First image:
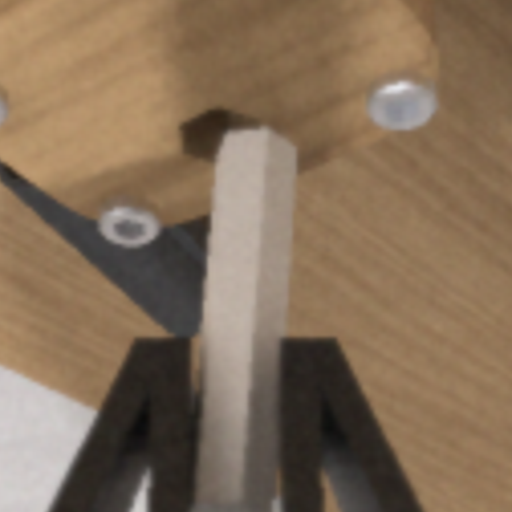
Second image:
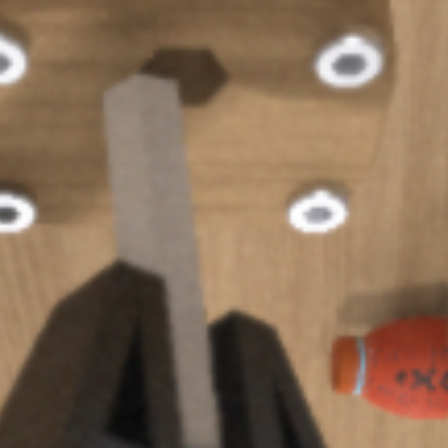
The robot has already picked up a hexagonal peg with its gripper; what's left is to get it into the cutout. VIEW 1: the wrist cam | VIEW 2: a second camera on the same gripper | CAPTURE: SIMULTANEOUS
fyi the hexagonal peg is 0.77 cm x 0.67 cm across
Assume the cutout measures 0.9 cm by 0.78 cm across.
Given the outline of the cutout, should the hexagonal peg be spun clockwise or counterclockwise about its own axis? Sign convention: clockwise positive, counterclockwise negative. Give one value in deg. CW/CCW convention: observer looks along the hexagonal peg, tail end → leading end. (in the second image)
-21

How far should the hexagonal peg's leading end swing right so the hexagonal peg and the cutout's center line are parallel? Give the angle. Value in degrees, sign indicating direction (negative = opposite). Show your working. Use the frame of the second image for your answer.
Leading end at (142, 101)
10 mm back along its center line: (151, 190)
If it were straight, that would be at (144, 189)
The difference has a component of 6.8 px right
At about 11.39 px/mm, that's 6.8 / 11.39 = 0.6 mm
Its tail end leans asin(0.6 / 10) = 3° that way, so its leading end points left
=> 3

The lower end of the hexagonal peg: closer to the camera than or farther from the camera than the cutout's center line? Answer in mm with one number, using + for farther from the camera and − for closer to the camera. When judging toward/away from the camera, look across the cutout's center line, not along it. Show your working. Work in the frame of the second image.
The second image: leading end at (142, 101), cutout at (182, 78)
The first image: leading end at (256, 152), cutout at (222, 139)
Let g be the gap along the axis, d the offset away from the second image's camera, and s the offset to the right in the second image
s ≈ -3.7 mm
In the second image it looks 1.8 mm out along the axis: 0.75 g + 0.66 d + 0.01 s = 1.8
In the first image it looks 1.1 mm out along the axis: 0.78 g - 0.47 d + 0.41 s = 1.1
Solving: g = 3.0 mm, d = -0.6 mm
=> -0.6
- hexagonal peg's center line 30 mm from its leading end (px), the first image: (234, 443)
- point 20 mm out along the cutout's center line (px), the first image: (219, 320)
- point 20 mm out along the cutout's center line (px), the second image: (189, 257)
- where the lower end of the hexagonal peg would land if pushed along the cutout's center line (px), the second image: (141, 76)
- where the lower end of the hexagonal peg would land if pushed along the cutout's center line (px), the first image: (257, 126)
